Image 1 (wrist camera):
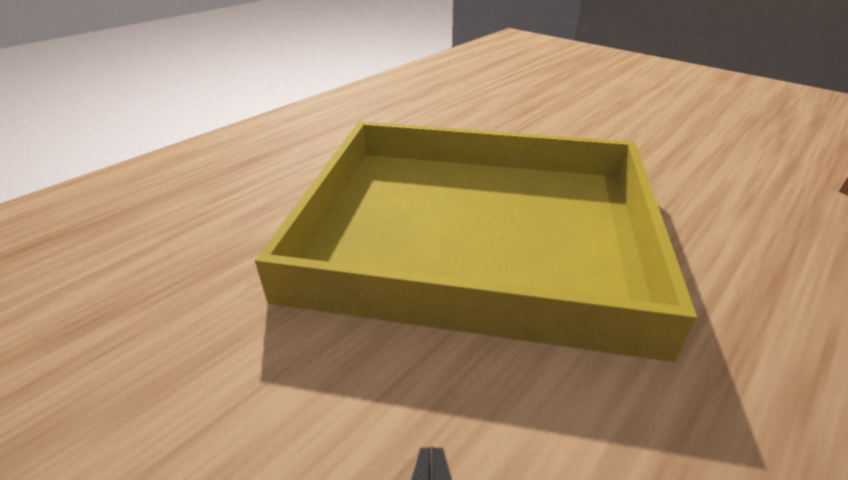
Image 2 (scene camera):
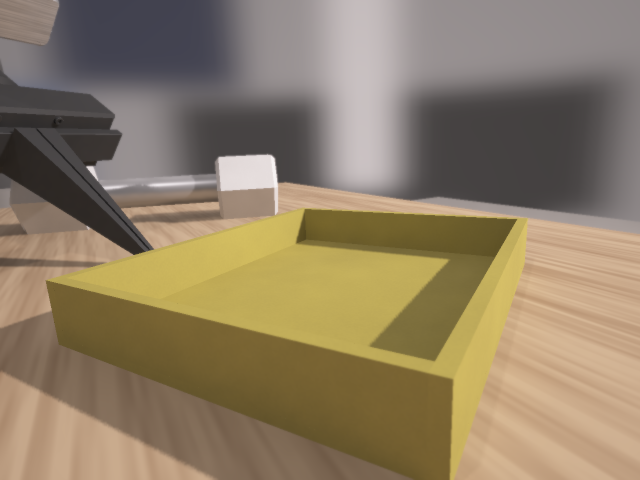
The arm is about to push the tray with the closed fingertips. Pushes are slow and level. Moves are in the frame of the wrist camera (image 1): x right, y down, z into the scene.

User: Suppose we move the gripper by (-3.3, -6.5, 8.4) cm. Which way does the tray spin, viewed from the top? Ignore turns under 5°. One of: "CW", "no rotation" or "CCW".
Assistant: CW
